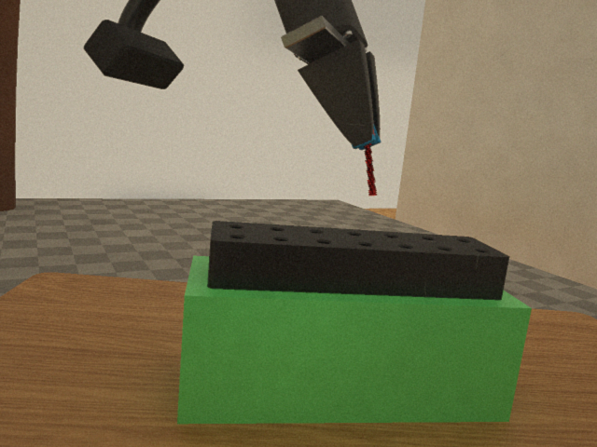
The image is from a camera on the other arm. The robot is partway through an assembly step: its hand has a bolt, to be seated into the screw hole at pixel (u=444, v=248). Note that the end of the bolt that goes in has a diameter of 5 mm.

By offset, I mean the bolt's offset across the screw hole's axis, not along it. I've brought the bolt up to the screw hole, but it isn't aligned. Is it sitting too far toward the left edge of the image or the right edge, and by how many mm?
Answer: The left edge, 40.7 mm
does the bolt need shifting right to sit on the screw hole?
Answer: yes
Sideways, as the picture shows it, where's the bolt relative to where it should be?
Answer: Too far left
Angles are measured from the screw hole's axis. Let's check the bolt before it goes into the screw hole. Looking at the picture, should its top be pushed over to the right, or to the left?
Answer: Right
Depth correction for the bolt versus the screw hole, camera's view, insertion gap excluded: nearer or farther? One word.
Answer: nearer
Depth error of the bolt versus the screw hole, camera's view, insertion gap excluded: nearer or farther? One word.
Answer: farther
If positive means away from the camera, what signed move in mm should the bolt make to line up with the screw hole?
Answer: -3.8 mm
